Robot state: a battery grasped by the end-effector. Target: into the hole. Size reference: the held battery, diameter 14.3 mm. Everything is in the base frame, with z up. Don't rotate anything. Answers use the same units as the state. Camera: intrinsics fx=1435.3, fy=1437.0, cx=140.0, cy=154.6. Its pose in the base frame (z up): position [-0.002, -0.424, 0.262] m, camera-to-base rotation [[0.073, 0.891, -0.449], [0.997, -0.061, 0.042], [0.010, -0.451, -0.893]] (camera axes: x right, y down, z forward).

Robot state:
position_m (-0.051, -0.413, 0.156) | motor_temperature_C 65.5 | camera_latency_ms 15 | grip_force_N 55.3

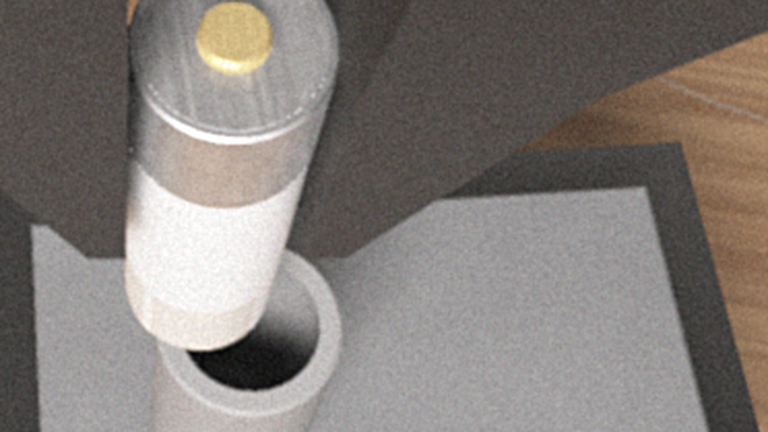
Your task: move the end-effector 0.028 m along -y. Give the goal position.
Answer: (-0.051, -0.441, 0.156)

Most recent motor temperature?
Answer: 65.5 C
